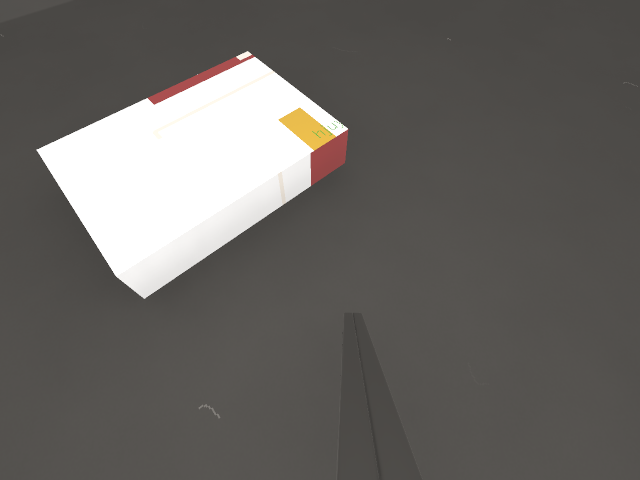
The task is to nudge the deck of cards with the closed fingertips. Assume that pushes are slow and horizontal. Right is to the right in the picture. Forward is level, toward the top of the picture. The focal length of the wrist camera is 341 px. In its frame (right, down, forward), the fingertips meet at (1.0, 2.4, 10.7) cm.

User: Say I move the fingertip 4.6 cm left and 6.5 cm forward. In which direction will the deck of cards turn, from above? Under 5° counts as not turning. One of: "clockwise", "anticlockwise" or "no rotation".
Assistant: anticlockwise
